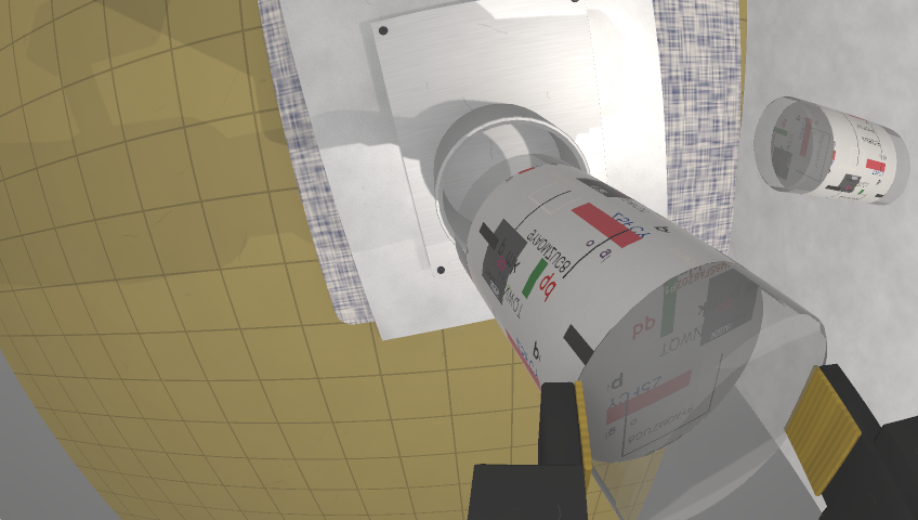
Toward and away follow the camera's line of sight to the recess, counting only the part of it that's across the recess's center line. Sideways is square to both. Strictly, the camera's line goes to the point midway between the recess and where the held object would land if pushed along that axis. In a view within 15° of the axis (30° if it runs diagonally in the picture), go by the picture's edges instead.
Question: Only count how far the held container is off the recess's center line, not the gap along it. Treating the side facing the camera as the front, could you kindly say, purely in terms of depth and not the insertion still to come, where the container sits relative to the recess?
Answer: Behind it
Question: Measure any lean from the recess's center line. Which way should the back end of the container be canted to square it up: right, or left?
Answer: It should be canted left.
